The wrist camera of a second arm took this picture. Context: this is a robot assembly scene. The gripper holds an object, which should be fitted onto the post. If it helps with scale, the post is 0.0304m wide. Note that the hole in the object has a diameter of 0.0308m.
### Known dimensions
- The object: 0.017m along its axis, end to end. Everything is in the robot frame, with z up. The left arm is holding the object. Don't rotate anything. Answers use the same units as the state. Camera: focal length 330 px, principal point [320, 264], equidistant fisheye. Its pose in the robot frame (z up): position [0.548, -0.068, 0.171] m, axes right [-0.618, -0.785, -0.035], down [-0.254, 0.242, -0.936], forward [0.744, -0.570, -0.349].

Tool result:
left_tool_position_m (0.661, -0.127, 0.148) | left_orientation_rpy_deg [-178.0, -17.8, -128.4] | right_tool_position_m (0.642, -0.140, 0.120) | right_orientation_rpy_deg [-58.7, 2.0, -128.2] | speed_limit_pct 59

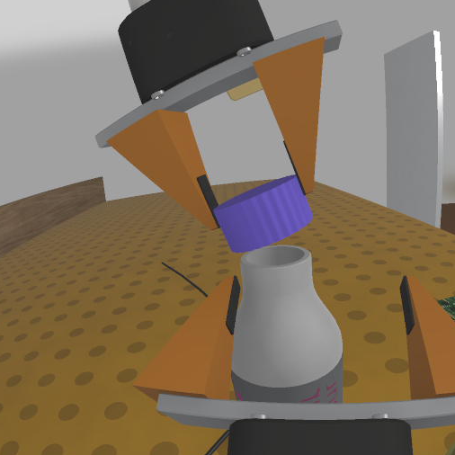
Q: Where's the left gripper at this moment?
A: (0.661, -0.127, 0.148)
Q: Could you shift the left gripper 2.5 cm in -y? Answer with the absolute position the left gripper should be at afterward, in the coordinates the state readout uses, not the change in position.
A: (0.661, -0.152, 0.148)
